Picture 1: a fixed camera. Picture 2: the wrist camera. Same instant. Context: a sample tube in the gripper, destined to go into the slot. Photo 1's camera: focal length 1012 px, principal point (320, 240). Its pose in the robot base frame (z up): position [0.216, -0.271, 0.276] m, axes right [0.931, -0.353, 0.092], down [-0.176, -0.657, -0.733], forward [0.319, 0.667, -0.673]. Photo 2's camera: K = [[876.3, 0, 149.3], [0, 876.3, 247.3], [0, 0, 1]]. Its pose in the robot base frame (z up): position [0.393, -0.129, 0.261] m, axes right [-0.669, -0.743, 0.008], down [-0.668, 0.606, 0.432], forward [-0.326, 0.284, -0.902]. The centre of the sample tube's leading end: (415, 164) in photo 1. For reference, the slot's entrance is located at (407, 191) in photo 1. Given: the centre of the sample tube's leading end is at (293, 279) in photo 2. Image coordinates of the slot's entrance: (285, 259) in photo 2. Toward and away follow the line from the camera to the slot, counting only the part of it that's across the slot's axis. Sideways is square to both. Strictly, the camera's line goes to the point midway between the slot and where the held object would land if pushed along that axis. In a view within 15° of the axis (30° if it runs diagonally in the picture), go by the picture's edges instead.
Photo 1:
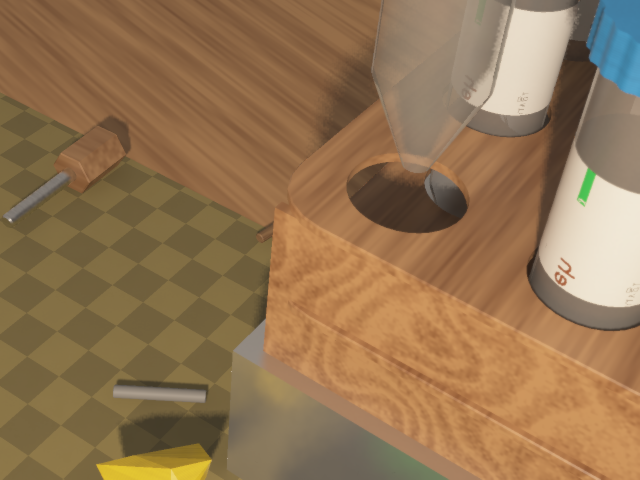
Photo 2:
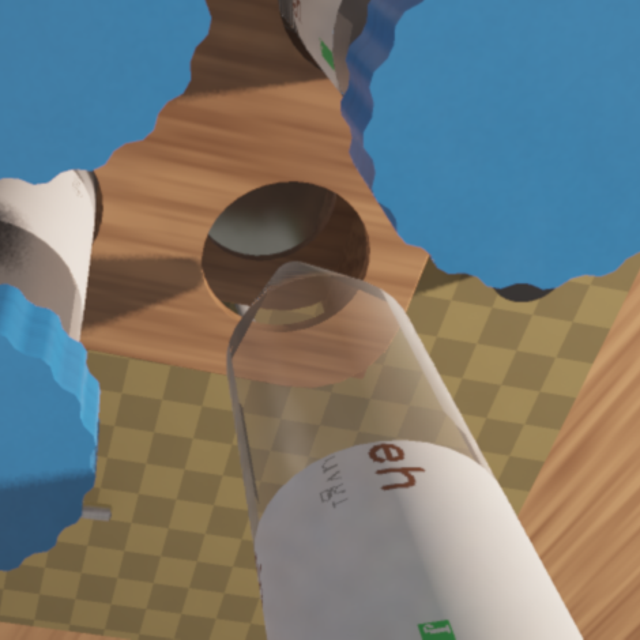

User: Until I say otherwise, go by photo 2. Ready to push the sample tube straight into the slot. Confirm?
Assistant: Yes. It's lined up and straight, so guide it straight in.

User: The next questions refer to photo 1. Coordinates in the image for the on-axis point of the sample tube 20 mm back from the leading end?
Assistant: (429, 96)

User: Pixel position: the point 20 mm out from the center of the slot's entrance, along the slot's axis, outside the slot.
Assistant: (420, 127)

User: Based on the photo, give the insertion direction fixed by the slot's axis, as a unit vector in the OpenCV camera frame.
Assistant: [-0.09, 0.73, 0.67]

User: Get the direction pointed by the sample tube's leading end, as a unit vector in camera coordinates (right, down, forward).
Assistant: [-0.09, 0.73, 0.67]

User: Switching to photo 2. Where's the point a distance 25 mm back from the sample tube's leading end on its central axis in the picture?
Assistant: (319, 356)

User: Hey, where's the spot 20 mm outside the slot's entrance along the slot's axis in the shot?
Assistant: (303, 313)

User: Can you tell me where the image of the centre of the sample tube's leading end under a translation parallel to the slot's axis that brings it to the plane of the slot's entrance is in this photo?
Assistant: (286, 256)

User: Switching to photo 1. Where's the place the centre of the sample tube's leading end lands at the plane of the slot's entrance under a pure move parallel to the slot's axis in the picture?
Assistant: (410, 192)
